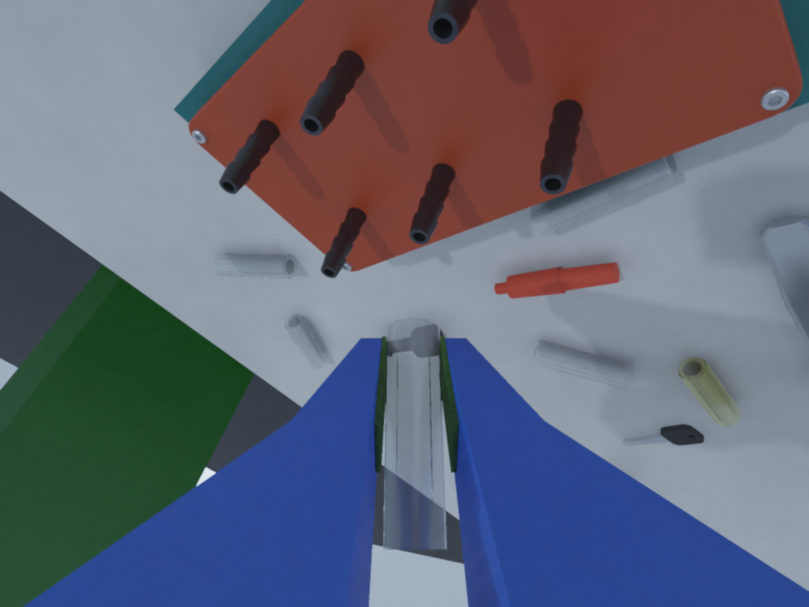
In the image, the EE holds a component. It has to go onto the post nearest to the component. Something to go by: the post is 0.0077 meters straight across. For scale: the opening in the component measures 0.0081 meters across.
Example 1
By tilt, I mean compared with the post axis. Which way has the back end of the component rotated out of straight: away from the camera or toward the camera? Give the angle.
Away from the camera, 6.7°

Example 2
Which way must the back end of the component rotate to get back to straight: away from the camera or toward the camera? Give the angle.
Toward the camera, 6.7°

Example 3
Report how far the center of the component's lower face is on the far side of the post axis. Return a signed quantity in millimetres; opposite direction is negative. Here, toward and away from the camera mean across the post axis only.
-2

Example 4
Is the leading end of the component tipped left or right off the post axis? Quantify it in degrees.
left, 18.3°

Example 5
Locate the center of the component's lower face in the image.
(413, 328)

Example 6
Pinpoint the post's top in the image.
(419, 237)

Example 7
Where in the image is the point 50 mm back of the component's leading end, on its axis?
(414, 545)

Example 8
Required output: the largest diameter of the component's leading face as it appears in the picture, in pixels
53 px

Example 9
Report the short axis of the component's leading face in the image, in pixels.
20 px

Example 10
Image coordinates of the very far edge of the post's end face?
(417, 243)

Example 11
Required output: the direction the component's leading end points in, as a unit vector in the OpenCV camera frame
[0.00, -0.91, 0.42]

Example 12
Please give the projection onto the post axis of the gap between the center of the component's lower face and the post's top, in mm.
30 mm

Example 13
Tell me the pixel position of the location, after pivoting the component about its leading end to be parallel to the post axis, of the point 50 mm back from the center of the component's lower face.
(343, 530)

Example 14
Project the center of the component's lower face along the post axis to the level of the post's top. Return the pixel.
(443, 241)
